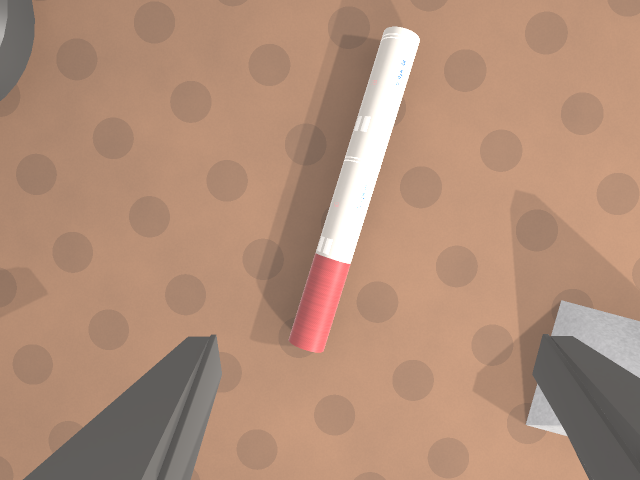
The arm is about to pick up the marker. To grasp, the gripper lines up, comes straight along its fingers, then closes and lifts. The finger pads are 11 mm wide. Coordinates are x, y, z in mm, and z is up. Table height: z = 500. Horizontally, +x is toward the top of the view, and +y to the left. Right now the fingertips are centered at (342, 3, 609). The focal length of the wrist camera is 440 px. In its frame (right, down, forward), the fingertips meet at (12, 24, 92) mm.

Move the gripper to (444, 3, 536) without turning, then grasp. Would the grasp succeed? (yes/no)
no

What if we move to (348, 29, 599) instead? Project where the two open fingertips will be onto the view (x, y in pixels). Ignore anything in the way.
(119, 316) and (403, 315)

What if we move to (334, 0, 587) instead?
(252, 357) and (508, 357)
